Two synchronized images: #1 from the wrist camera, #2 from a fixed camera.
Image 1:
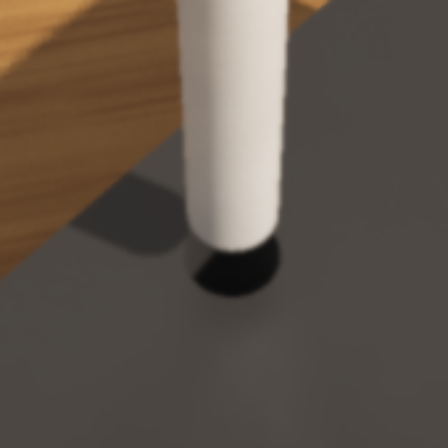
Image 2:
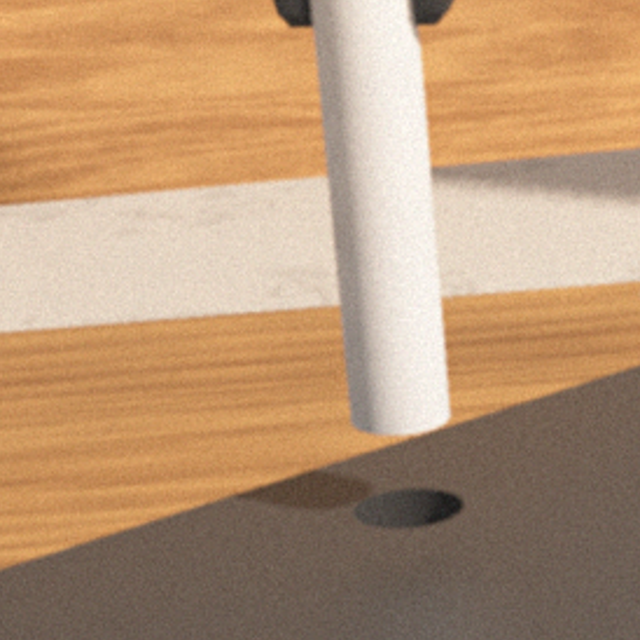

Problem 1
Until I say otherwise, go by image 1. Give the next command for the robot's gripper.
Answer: It's lined up and straight, so slide it straight in.
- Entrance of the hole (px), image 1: [232, 255]
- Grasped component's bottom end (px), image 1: [232, 211]
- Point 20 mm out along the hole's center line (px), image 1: [232, 139]
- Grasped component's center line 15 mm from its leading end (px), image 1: [232, 118]
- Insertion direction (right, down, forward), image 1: [0.00, 0.49, 0.87]
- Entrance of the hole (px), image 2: [408, 508]
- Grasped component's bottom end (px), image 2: [400, 418]
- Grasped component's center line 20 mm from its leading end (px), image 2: [380, 192]
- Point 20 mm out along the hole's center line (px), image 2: [389, 288]
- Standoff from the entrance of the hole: 8.4 mm
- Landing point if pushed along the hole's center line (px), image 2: [408, 508]
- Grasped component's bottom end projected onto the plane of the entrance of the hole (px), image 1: [232, 256]
